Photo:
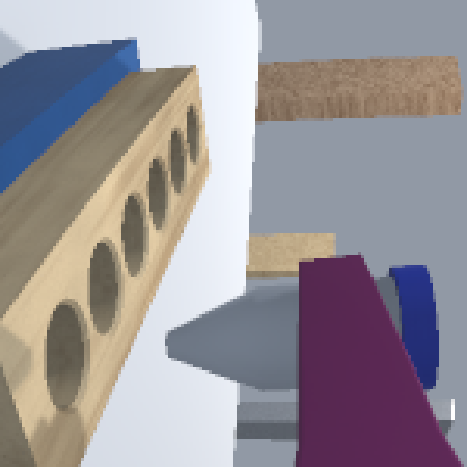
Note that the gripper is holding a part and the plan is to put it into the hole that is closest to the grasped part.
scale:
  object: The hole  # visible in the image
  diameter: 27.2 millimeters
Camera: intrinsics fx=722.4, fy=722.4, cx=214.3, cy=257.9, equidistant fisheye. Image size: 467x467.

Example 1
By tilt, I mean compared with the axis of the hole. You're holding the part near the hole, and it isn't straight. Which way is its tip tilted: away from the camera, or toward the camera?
toward
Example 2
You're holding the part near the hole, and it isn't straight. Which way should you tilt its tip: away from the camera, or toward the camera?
away
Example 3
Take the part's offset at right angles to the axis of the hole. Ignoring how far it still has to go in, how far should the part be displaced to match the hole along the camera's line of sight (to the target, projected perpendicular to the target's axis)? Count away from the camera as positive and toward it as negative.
-3.3 mm
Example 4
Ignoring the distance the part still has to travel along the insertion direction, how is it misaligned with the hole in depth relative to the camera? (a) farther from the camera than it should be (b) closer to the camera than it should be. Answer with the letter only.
a
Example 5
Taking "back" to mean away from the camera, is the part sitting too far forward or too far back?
too far back
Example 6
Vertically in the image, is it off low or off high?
High
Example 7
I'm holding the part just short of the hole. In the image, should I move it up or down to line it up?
down
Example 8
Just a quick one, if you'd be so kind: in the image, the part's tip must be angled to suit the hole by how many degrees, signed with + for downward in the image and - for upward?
-4°
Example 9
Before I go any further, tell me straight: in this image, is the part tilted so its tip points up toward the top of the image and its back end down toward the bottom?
No
